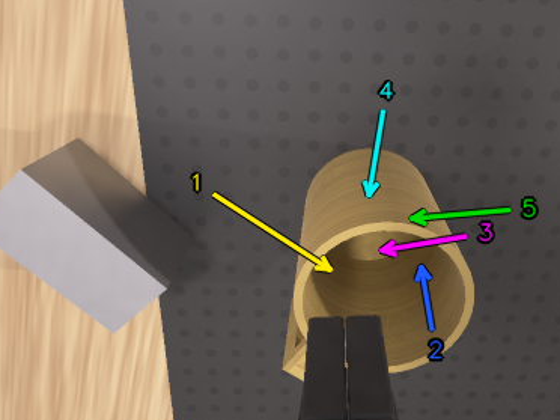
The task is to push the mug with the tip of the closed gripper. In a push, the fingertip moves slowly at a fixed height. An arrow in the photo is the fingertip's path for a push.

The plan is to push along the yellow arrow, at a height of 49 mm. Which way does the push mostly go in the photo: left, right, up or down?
right

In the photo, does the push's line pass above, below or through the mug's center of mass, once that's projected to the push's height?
Below it

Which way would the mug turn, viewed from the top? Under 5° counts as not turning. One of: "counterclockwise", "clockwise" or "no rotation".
counterclockwise
